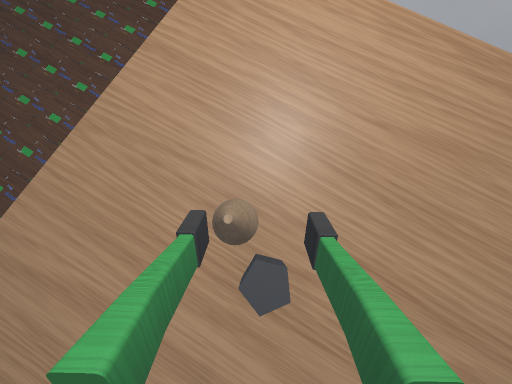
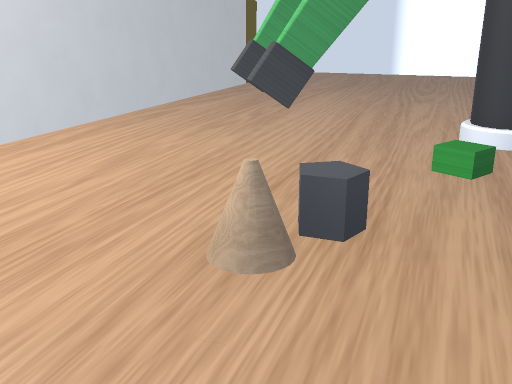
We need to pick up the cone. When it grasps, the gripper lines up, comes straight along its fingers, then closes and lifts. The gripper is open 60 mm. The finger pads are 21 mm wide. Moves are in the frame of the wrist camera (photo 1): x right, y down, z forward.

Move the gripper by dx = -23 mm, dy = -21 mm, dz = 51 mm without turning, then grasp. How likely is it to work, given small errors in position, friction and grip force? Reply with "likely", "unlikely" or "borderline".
unlikely

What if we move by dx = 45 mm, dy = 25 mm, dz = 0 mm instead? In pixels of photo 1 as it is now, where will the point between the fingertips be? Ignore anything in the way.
(329, 267)

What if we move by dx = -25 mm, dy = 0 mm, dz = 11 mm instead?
(219, 224)

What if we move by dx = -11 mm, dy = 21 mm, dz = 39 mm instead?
(243, 244)

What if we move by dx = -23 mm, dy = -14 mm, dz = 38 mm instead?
(228, 201)
